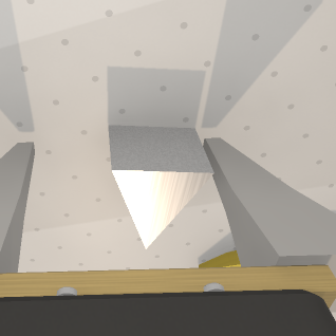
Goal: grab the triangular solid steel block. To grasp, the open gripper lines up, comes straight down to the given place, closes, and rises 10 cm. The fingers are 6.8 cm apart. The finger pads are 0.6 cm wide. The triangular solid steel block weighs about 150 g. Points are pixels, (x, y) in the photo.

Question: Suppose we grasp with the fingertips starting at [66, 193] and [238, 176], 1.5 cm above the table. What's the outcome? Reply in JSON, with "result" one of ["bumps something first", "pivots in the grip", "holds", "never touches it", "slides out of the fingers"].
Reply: {"result": "holds"}
